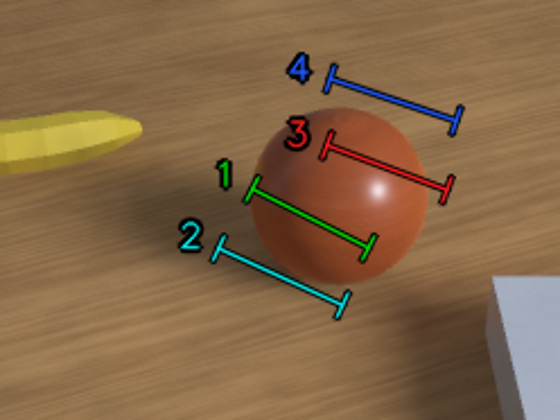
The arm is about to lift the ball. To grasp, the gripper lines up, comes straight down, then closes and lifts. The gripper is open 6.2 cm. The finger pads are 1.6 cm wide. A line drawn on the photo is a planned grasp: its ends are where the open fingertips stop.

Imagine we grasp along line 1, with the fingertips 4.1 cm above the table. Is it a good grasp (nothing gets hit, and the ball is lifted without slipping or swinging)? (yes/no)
no
